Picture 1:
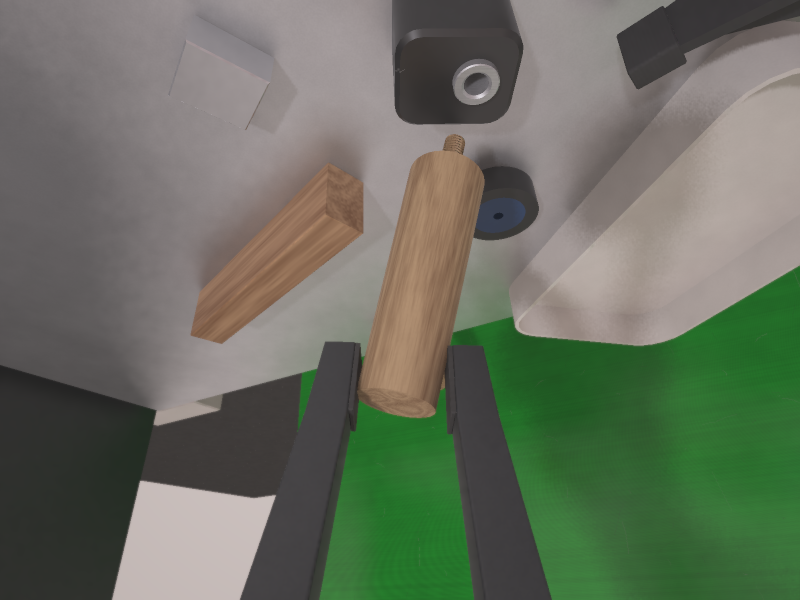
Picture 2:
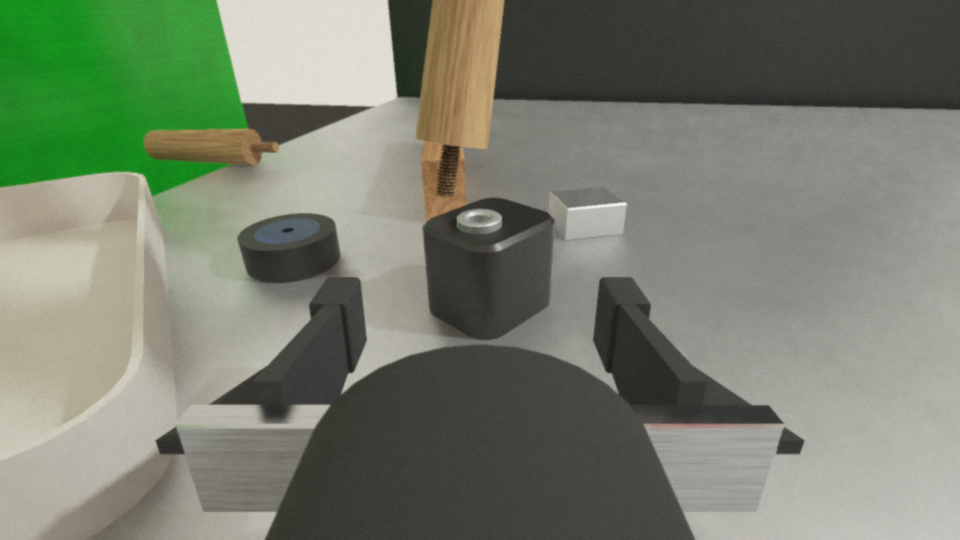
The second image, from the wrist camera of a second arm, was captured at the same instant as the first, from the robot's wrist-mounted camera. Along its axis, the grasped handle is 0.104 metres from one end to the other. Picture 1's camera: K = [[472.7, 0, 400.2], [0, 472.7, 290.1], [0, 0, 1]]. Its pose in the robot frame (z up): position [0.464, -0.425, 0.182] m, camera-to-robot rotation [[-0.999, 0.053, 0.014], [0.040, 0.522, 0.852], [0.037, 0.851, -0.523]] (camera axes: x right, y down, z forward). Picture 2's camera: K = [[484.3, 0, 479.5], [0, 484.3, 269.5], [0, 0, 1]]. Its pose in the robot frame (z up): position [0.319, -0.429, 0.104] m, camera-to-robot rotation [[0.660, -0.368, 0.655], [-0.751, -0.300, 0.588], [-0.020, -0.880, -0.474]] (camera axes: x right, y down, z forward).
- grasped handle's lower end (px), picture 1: [455, 141]
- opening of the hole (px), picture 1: [476, 86]
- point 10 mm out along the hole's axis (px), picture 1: [480, 105]
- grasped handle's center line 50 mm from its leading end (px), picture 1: [431, 246]
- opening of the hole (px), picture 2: [479, 216]
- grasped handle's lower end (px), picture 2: [445, 196]
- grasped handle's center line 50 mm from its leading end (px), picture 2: [461, 57]
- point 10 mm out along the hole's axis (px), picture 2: [478, 189]
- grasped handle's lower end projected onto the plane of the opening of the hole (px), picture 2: [445, 198]
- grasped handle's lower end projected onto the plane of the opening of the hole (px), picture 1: [454, 140]
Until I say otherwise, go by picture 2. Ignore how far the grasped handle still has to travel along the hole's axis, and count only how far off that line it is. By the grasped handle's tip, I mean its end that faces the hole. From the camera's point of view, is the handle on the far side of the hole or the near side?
The far side
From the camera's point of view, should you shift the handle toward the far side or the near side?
The near side
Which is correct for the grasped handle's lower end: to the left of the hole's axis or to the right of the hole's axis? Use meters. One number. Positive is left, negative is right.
+0.012
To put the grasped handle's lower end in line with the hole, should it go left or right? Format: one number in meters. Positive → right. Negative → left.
+0.012
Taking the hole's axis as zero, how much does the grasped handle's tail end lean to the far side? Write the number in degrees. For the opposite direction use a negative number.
+11.0
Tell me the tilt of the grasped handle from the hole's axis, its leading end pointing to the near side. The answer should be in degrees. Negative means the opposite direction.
+11.0
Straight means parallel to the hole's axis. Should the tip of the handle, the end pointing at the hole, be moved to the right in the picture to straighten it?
Yes
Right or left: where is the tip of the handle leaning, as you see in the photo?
left
